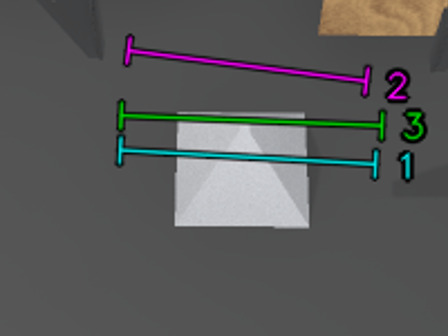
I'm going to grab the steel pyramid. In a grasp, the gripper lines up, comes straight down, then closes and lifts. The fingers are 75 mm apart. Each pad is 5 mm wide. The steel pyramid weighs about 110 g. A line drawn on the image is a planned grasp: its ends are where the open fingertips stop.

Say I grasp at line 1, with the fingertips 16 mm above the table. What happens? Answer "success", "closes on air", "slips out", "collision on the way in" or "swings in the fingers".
slips out
